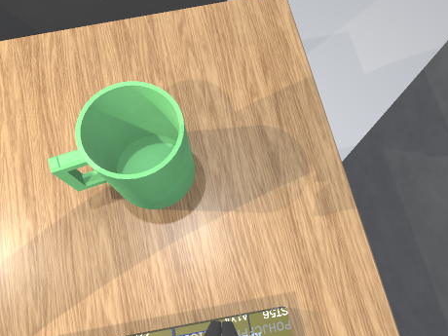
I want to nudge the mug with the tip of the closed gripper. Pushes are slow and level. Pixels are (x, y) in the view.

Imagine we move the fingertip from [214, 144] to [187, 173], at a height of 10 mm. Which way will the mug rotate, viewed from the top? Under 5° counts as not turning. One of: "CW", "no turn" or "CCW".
CW
